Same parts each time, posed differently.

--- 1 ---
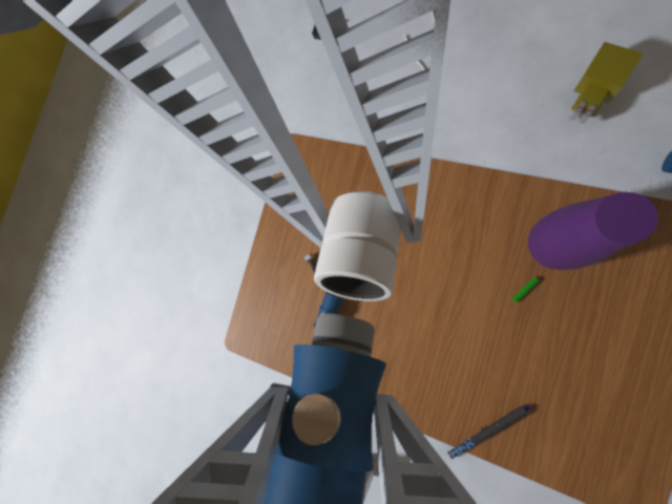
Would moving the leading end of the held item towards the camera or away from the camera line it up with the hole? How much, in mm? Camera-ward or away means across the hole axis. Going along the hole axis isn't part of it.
Away, 0.2 mm

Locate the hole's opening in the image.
(352, 288)

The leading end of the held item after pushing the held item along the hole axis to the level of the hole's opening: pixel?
(352, 288)

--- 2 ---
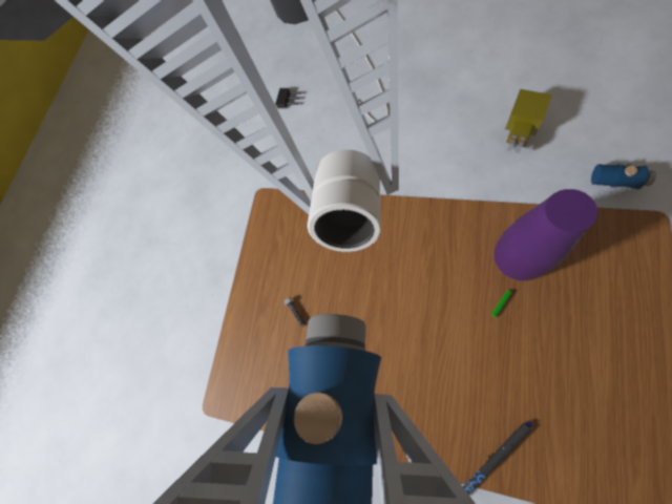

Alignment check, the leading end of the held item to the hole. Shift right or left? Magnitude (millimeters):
Right, 0.1 mm

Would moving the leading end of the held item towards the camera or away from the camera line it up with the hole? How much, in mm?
Towards, 5.7 mm

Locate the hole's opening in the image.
(344, 230)

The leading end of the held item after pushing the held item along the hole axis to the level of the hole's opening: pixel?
(342, 243)

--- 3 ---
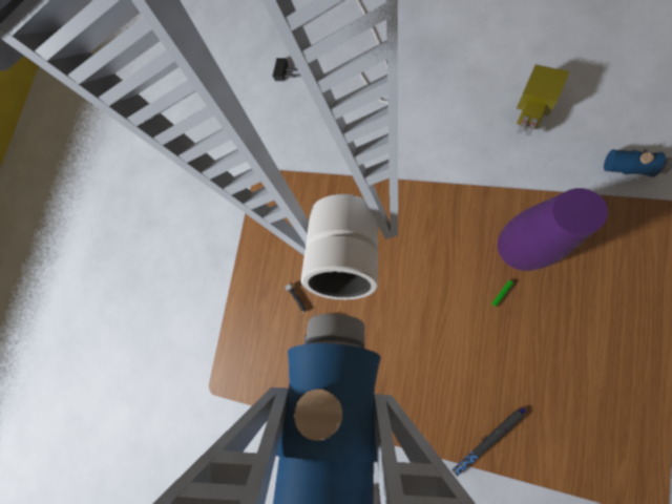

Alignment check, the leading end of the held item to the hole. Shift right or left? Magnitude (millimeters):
0.0 mm

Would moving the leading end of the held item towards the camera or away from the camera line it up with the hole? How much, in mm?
0.0 mm

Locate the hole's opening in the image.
(339, 285)

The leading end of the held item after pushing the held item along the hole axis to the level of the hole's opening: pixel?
(339, 285)

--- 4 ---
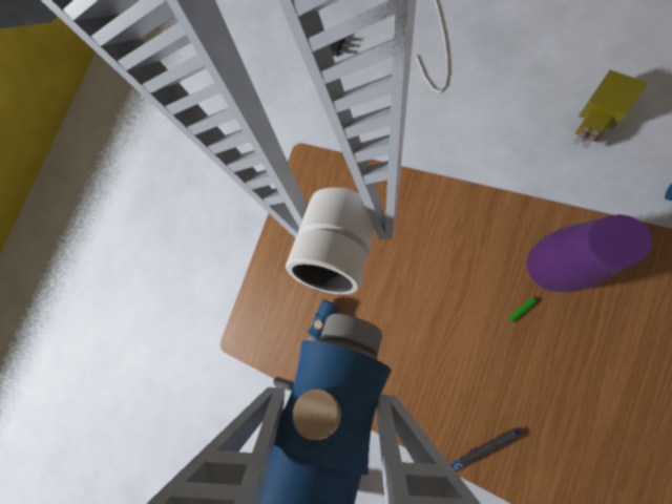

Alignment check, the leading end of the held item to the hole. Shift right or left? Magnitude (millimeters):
Left, 11.2 mm

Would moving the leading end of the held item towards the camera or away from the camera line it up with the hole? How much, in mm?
Away, 1.9 mm

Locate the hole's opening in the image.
(322, 278)

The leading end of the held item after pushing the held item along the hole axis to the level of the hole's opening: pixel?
(364, 288)

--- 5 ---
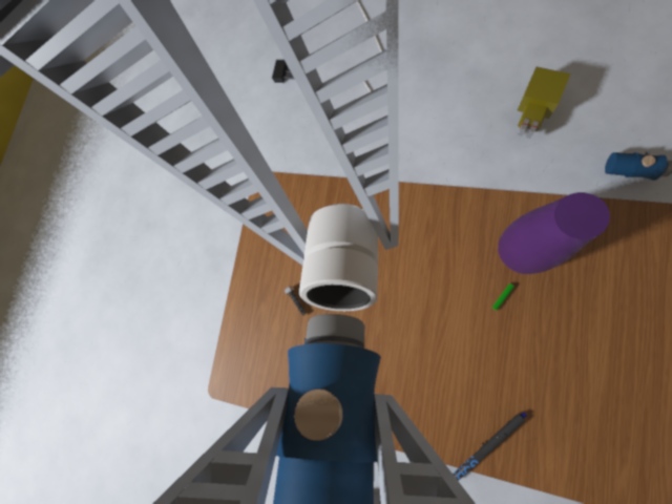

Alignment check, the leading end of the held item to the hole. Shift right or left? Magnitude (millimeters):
0.0 mm

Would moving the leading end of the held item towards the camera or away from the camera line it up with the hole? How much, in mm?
0.0 mm

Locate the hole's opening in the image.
(338, 297)

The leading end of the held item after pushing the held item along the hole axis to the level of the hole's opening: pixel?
(338, 297)

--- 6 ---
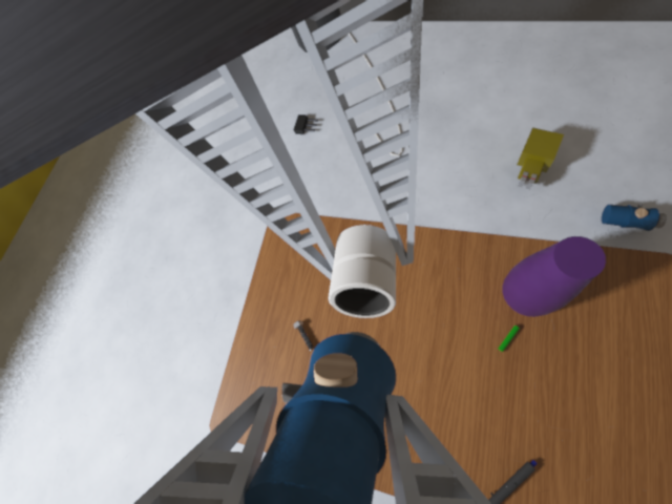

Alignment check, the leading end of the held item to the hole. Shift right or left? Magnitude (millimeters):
Left, 0.1 mm

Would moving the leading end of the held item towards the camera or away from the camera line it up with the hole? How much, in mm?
0.0 mm

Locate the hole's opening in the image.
(361, 302)

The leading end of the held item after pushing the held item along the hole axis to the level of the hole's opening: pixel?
(362, 302)

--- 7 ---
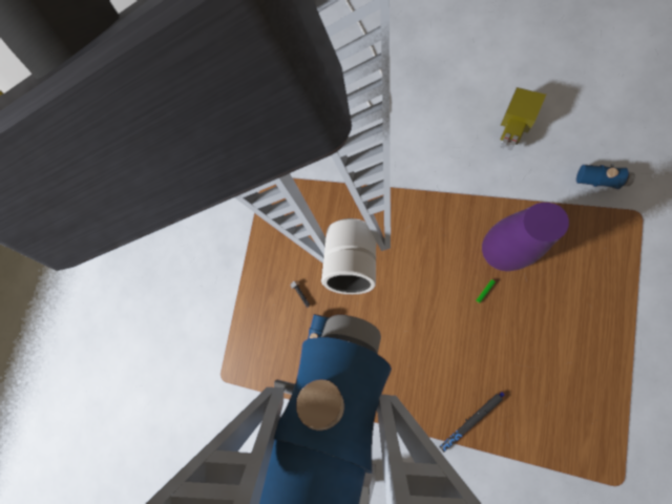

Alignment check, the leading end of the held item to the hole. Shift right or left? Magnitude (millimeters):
Left, 2.4 mm

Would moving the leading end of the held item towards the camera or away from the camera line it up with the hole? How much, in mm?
Away, 31.1 mm

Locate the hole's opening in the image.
(348, 284)

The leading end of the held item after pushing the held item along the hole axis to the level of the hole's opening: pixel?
(358, 240)

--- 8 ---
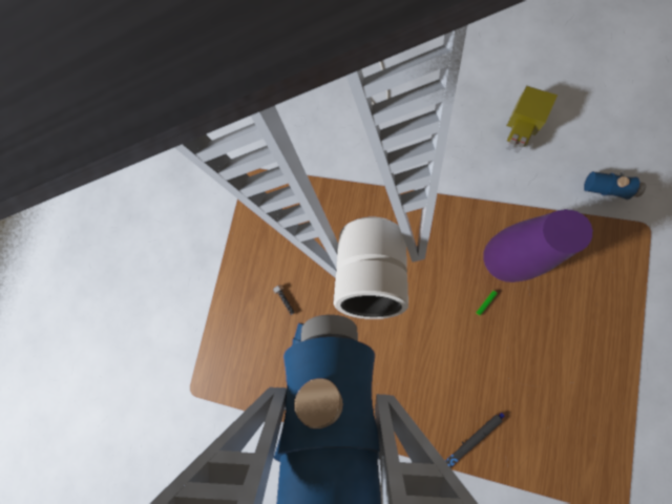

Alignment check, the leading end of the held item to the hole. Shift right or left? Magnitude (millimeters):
Right, 10.5 mm

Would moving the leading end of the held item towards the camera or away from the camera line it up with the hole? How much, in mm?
Away, 2.1 mm

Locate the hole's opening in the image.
(370, 307)

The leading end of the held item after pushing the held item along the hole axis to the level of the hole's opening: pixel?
(331, 302)
